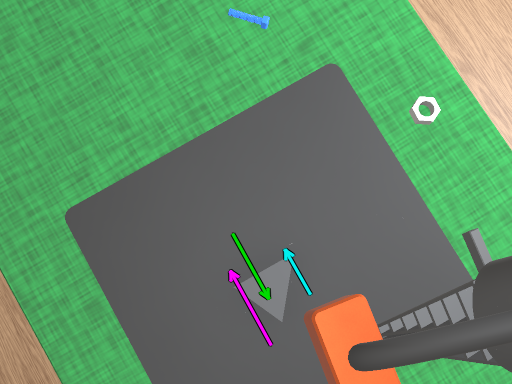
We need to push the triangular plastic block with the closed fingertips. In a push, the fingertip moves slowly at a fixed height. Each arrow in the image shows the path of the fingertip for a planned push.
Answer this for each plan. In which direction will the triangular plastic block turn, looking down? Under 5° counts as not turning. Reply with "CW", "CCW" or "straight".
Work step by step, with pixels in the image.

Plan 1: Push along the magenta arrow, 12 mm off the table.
Center of mass: (269, 287)
Path: (270, 344) to (230, 271)
Looking along the push, its line passes 26 mm left of the center of mass.
Pushing on the left turns it clockwise.
Answer: CW
